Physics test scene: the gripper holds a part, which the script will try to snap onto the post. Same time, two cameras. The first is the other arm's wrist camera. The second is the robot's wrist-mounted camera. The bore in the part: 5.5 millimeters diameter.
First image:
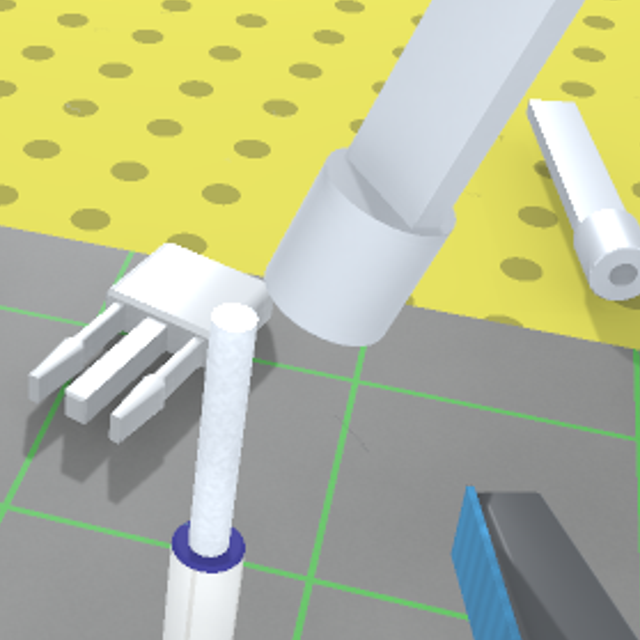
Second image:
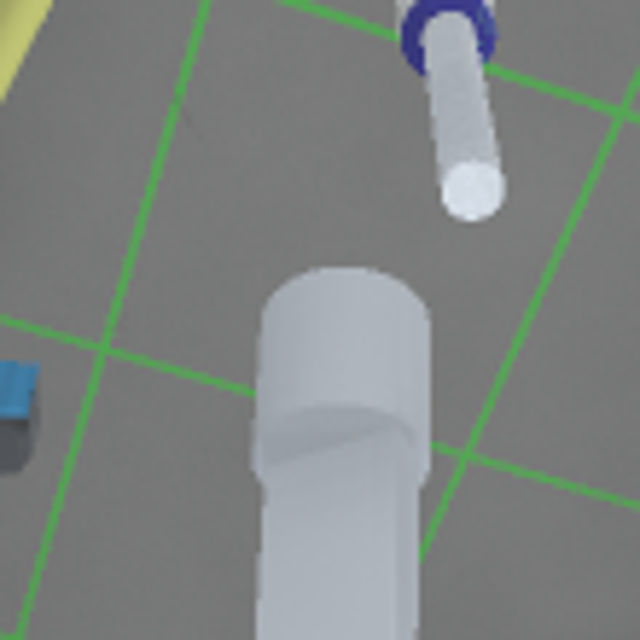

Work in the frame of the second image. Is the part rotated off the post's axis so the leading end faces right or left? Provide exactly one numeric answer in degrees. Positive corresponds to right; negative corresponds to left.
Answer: +4
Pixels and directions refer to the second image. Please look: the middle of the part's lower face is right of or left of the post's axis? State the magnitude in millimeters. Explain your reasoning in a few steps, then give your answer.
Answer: Leading end at [345, 325], post at [472, 191]
Gap along the axis ≈ 9.9 mm
Pushed straight on, it lands at [344, 268]
Its miss has a component of 134.5 px left
Scale that way ≈ 12.24 px/mm
Offset = 134.5 / 12.24 = 11.0 mm
So: 11.0 mm left
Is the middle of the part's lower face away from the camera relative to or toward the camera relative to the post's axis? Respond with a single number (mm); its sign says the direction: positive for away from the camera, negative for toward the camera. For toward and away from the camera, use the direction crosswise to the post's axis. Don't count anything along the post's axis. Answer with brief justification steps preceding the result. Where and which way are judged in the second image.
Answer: The second image: leading end at [345, 325], post at [472, 191]
The first image: leading end at [324, 302], post at [234, 317]
Let g be the gap along the axis, d the offset away from the second image's camera, and s the offset to the right in the second image
s ≈ -11.0 mm
In the second image it looks 8.3 mm out along the axis: 0.41 g + 0.91 d + 0.08 s = 8.3
In the first image it looks 2.5 mm out along the axis: 0.8 g + 0.17 d + 0.58 s = 2.5
Solving: g = 9.9 mm, d = 5.6 mm
So: +5.6
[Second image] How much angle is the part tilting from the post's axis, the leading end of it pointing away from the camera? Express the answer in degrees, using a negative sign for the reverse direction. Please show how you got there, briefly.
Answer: Leading end at [345, 325]
20 mm back along its center line: [339, 528]
If it were straight, that would be at [348, 461]
The difference has a component of 73.5 px away from the camera
At about 11.8 px/mm, that's 73.5 / 11.8 = 6.2 mm
Its back end leans asin(6.2 / 20) = 18° that way, so its leading end points toward the camera
So: -18
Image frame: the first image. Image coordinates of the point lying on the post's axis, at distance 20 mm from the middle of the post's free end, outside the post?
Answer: [252, 158]
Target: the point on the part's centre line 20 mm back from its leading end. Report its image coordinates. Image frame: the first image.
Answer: [423, 137]
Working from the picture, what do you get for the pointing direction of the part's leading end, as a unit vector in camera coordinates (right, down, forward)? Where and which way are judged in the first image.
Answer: [-0.35, 0.73, 0.59]
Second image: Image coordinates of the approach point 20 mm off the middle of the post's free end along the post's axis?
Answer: [491, 306]
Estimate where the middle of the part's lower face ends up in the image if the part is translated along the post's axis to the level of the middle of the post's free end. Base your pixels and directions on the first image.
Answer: [311, 378]
